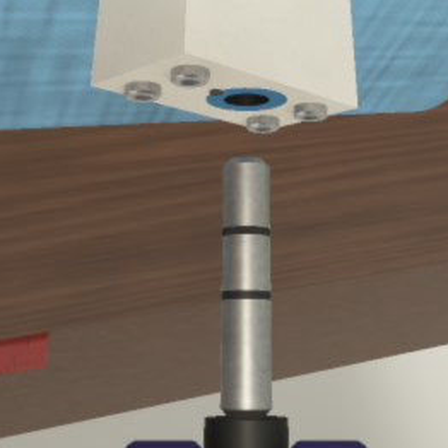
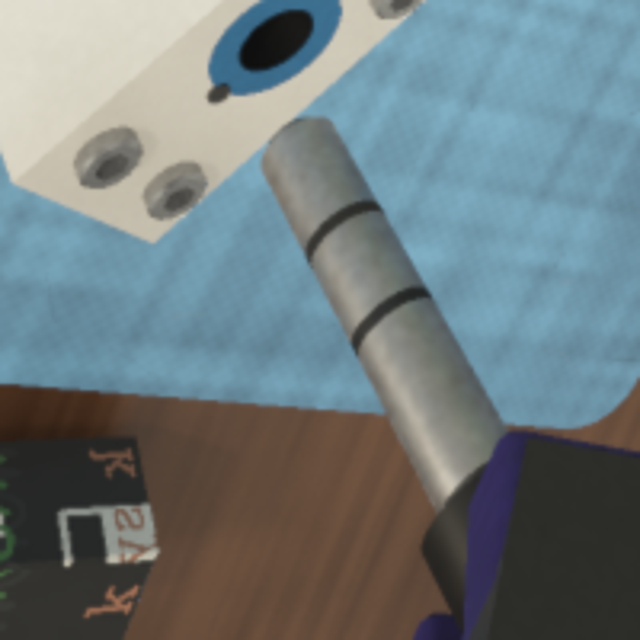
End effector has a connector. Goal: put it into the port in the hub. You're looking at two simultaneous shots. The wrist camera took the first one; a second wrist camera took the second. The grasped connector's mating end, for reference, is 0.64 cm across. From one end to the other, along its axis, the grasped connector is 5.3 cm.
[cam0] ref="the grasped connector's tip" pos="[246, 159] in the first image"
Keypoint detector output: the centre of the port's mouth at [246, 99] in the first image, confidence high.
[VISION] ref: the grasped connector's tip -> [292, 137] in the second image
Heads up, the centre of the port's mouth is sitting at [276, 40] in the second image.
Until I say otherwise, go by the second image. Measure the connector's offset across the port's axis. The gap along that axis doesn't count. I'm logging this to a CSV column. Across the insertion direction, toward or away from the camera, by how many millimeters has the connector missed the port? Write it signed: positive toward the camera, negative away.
1.4

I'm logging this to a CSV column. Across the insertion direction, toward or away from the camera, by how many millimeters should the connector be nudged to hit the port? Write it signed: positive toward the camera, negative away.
-1.4

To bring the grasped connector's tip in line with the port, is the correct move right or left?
Right
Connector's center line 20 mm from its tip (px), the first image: [246, 322]
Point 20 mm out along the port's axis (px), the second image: [387, 237]
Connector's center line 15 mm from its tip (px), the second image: [381, 301]
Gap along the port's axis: 9.3 mm
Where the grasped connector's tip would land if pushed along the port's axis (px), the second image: [245, 49]
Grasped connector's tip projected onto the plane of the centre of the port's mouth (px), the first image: [246, 94]
